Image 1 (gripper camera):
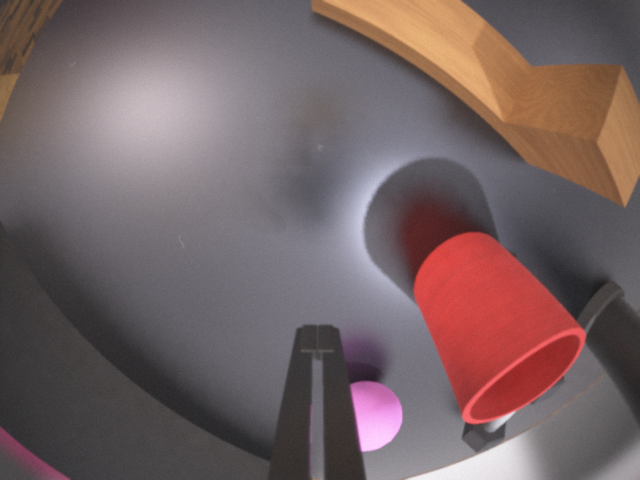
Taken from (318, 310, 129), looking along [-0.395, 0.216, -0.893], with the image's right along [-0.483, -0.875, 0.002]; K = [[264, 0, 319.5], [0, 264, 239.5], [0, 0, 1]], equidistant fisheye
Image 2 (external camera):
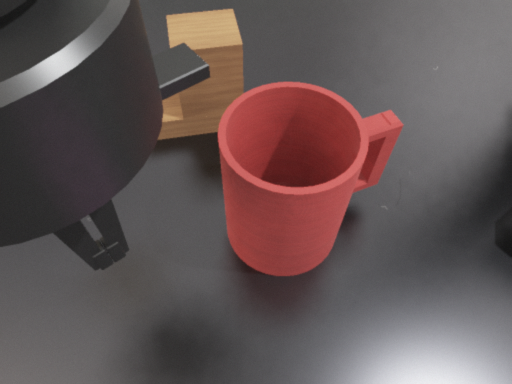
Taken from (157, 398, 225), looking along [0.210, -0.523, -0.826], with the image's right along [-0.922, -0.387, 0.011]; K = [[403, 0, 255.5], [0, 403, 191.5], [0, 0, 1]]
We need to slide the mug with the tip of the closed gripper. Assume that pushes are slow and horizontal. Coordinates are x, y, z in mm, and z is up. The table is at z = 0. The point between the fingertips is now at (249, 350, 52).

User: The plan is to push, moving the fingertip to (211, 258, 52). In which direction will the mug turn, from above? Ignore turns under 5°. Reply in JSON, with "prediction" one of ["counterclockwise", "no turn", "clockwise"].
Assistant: {"prediction": "clockwise"}
